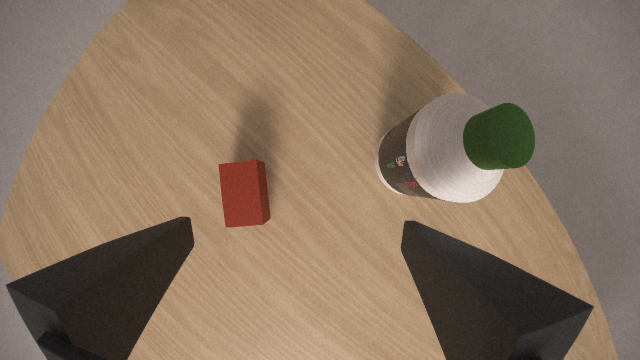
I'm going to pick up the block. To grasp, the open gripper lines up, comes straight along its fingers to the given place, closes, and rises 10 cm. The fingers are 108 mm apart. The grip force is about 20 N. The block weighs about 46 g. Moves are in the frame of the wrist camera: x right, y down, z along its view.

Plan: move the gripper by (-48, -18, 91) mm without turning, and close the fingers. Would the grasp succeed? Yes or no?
Yes
